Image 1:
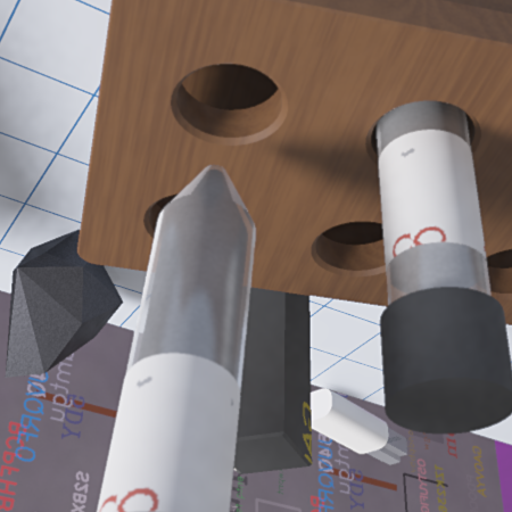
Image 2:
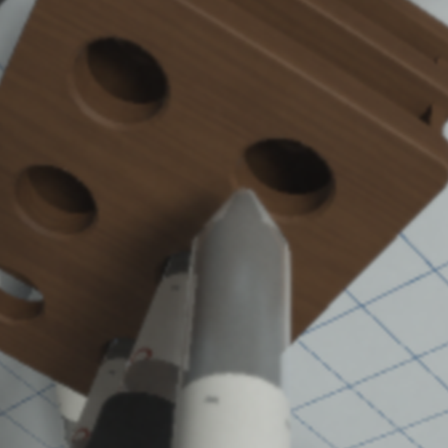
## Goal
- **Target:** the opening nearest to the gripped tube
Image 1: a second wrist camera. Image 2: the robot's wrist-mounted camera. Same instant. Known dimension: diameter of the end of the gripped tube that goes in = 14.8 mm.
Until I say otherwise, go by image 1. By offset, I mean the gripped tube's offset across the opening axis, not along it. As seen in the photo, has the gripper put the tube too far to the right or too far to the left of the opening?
It has put it too far to the left.

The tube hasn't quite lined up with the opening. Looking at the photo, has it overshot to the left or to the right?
It has overshot to the left.

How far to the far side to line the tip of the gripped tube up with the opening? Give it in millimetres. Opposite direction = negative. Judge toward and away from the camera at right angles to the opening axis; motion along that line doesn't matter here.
-5.5

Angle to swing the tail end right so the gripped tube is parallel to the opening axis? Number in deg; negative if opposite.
3.3

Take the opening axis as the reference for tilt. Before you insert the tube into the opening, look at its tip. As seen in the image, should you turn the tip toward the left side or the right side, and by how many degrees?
The left side, 3.3 degrees

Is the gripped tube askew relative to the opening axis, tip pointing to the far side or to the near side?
Far side
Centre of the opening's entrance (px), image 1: (229, 106)
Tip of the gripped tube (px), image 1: (215, 173)
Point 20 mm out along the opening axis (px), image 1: (224, 205)
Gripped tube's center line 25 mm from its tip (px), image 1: (197, 287)
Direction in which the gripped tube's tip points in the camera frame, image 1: [0.09, -0.71, 0.70]
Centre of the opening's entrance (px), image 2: (282, 181)
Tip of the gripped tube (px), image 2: (243, 196)
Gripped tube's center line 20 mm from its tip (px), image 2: (238, 284)
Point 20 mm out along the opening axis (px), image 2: (257, 259)
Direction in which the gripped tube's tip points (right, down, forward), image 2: [-0.04, -0.66, 0.75]
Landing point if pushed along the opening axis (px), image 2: (256, 162)
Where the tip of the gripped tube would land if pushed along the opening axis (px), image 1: (217, 129)
